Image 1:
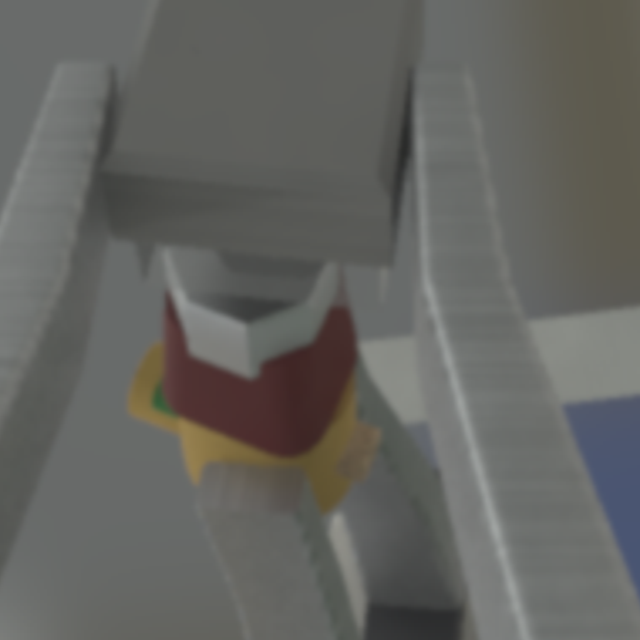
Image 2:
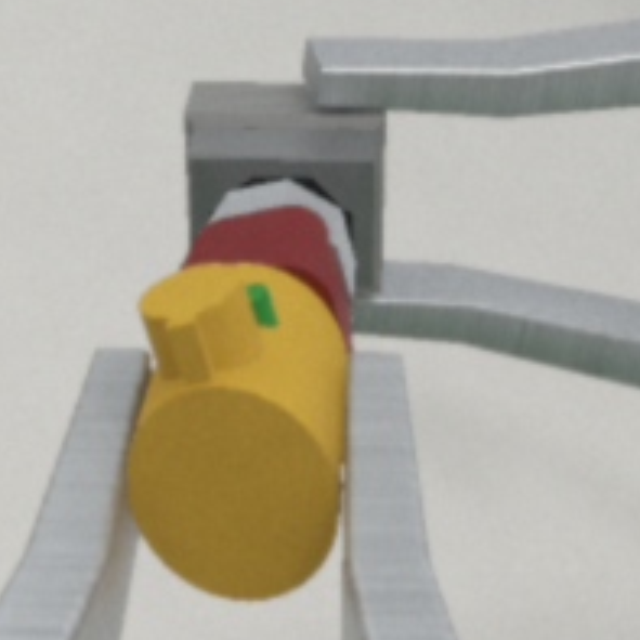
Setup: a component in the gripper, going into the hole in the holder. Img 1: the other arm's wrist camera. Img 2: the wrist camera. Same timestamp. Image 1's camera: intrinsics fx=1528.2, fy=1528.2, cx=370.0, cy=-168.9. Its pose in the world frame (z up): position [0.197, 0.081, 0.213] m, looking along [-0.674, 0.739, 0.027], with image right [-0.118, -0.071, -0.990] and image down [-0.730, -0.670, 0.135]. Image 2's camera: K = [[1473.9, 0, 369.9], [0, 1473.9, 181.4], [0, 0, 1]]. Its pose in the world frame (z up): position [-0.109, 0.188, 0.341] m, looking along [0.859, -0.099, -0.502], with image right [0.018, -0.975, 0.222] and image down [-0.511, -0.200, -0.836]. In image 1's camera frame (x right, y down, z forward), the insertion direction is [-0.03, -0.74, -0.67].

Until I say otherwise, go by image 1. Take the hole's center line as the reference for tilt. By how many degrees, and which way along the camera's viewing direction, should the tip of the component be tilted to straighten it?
2° away from the camera
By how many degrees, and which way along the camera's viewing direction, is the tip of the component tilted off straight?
2° toward the camera
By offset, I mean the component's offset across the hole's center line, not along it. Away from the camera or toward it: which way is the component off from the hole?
away
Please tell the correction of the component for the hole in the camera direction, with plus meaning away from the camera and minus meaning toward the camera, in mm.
-1 mm
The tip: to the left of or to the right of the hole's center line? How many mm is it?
left, 4 mm
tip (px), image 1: (250, 247)
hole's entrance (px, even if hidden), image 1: (283, 198)
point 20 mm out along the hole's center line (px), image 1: (294, 296)
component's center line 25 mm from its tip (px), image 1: (260, 353)
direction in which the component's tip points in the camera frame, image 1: [0.01, -0.72, -0.69]
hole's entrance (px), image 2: (281, 241)
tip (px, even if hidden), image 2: (277, 247)
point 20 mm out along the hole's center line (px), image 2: (273, 317)
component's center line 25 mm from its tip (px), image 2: (260, 346)
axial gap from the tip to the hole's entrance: 10 mm
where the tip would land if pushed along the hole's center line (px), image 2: (281, 211)
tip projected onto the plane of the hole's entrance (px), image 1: (243, 194)
